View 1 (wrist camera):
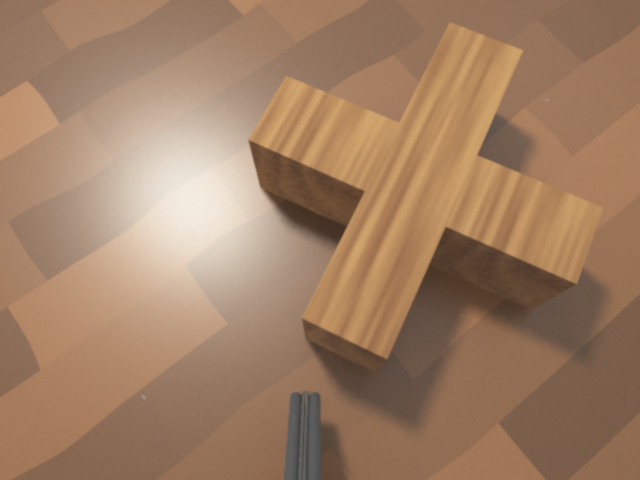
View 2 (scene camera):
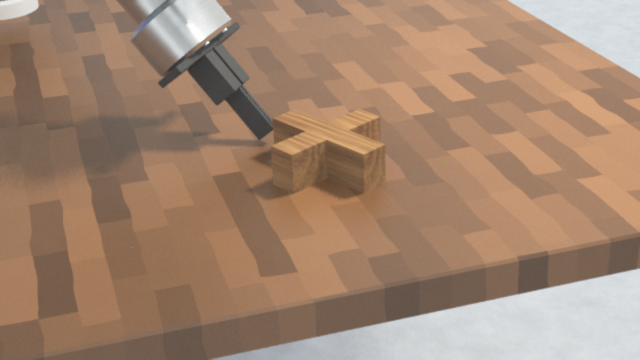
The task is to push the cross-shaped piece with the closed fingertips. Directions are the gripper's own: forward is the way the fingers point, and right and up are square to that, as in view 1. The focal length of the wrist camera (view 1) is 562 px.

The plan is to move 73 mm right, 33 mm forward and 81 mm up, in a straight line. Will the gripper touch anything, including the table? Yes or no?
Yes

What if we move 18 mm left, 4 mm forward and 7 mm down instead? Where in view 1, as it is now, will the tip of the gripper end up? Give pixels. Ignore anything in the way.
(244, 430)

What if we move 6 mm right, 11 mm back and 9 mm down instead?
(326, 473)
